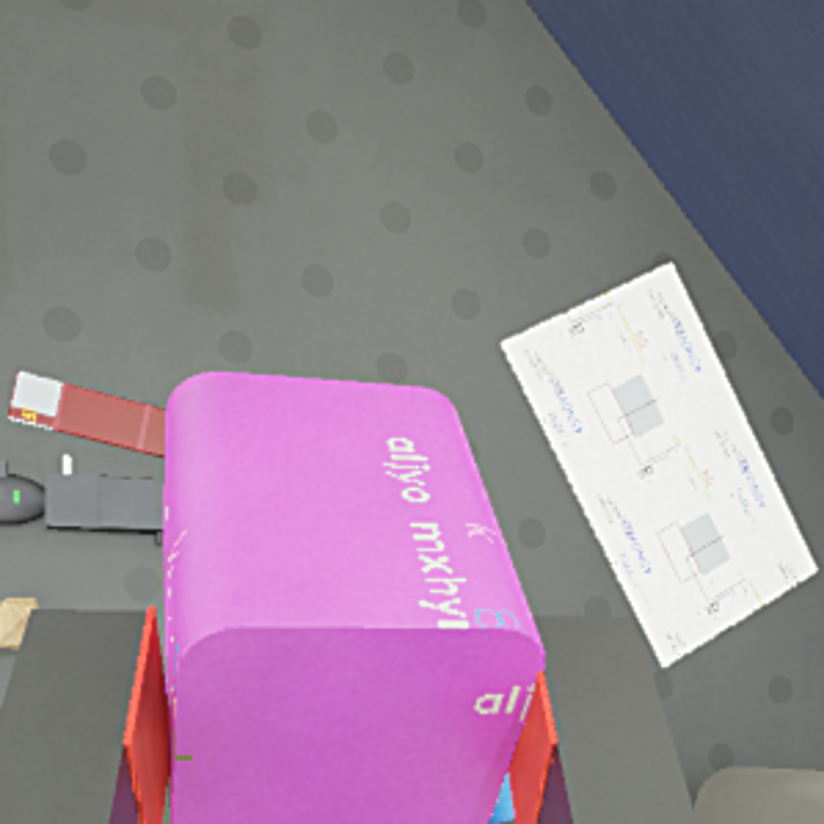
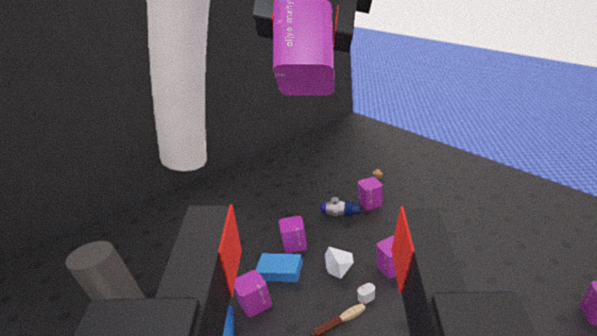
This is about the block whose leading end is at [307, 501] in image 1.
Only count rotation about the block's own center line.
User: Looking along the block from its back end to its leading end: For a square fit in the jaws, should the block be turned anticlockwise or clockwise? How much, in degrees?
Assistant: Anticlockwise, 6°

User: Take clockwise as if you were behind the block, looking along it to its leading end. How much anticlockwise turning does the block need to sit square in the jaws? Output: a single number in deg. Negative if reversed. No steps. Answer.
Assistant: 6

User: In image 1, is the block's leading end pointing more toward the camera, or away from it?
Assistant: Away

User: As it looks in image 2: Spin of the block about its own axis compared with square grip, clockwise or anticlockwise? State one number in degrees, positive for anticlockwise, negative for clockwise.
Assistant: 6

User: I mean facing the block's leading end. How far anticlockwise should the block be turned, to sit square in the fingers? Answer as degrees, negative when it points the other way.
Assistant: -6
